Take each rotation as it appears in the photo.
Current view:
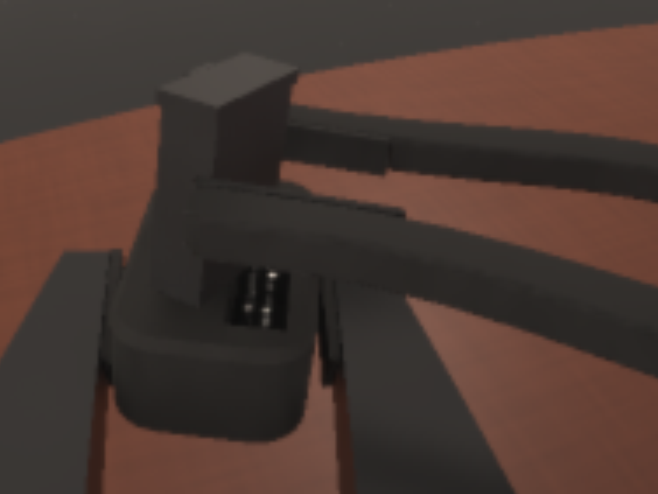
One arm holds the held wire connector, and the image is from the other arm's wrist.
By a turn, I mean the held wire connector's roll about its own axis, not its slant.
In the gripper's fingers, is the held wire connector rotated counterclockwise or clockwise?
Clockwise
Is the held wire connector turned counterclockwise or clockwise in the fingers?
Clockwise
